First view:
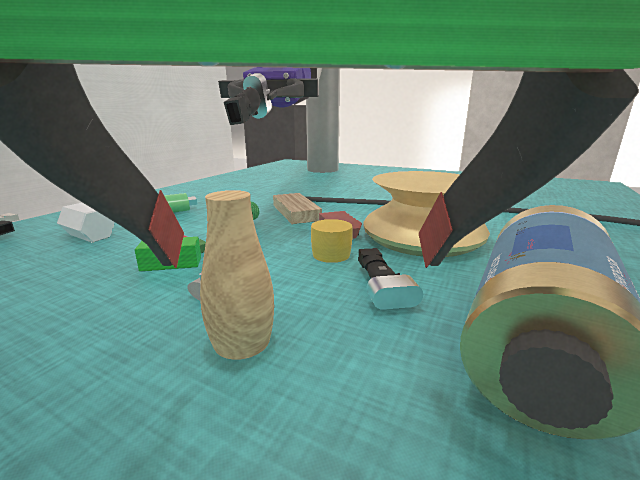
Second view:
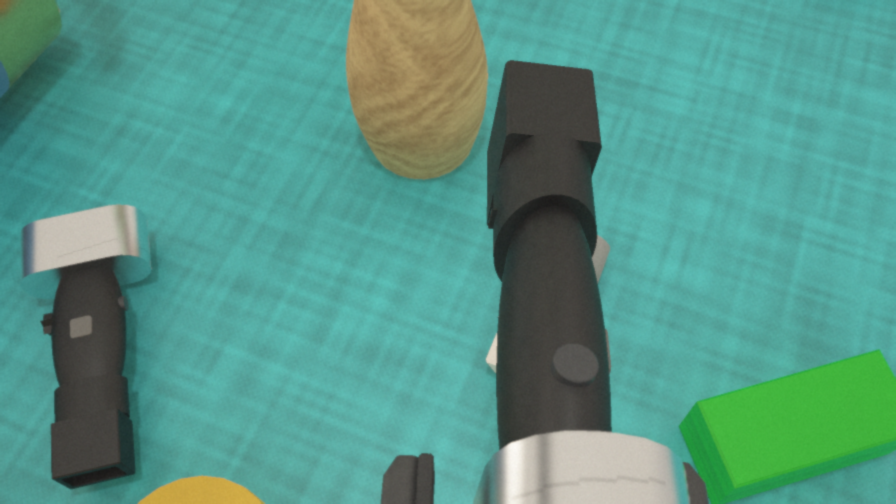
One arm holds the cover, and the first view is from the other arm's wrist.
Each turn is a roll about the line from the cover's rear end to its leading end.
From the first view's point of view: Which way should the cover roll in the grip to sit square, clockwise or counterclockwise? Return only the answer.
Clockwise
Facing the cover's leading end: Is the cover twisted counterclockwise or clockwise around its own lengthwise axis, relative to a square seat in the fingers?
Counterclockwise
